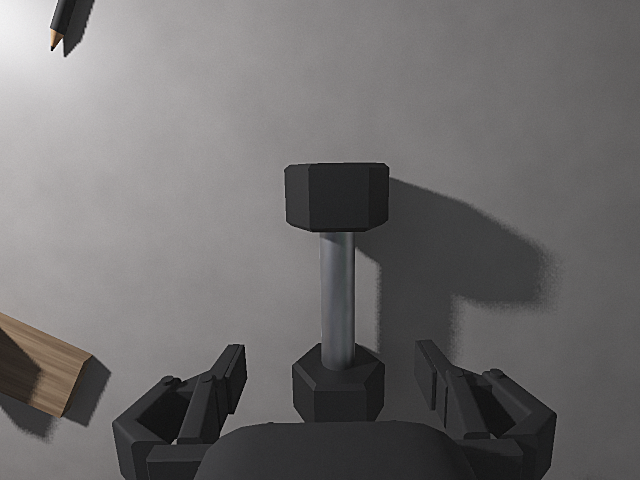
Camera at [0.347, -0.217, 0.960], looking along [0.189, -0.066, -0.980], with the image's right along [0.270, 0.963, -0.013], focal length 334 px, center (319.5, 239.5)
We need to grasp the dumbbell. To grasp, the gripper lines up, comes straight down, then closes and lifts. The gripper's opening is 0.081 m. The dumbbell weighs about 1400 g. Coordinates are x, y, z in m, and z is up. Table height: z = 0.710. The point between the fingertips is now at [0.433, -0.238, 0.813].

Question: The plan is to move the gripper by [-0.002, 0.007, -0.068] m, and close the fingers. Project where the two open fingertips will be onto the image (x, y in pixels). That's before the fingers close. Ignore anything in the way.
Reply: [277, 300] and [397, 297]

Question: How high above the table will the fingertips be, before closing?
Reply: 0.036 m

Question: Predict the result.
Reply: It slips out of the fingers as they lift.
